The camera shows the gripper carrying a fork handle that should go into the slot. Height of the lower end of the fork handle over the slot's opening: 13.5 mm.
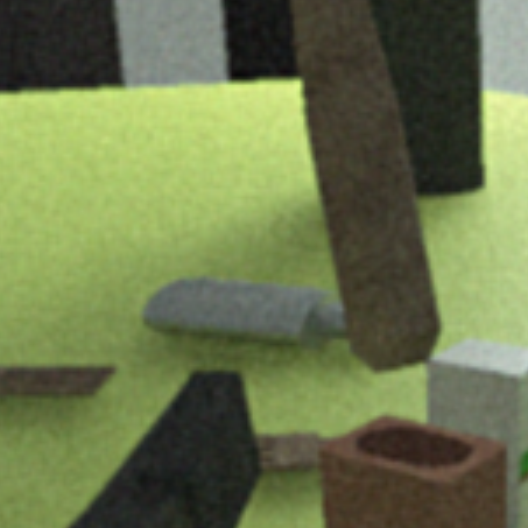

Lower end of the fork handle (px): [401, 367]
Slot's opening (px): [414, 446]
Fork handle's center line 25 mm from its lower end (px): [367, 199]
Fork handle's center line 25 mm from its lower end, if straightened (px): [396, 196]
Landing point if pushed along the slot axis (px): [404, 452]
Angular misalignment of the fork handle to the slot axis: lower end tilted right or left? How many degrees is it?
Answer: 9.6° right
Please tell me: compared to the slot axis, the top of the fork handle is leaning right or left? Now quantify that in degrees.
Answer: 9.6° left
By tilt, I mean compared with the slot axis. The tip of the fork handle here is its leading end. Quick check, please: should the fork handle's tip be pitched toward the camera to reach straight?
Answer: No
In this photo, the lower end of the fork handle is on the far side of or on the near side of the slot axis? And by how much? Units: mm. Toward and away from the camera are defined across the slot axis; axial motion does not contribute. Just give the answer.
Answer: 2 mm to the near side
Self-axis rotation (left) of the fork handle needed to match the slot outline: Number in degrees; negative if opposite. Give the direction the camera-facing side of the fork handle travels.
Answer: -19.1
